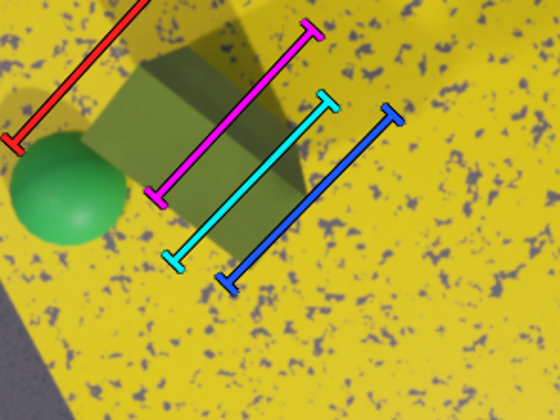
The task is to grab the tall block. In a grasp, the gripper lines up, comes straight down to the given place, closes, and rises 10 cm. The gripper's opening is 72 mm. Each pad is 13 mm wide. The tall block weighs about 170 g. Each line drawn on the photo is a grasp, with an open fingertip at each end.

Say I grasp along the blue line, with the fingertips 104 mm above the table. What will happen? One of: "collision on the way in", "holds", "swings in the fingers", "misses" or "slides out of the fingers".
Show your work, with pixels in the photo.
Open fingertips: (226, 284) and (392, 114)
Way in: clear.
The fingers overlap it by 21 mm from their tips.
They meet a corner or a slope.
That's too steep for friction to hold.
Answer: slides out of the fingers
